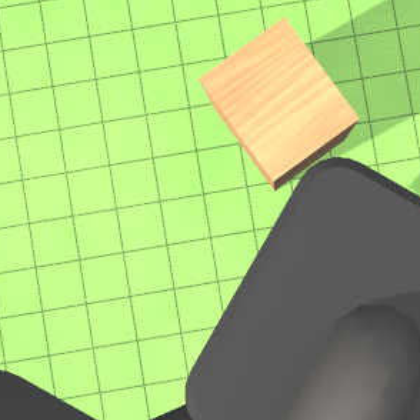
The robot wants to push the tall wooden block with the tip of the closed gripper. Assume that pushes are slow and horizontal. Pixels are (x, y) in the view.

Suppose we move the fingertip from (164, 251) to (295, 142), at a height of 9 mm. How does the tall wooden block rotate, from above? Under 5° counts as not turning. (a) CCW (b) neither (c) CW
a
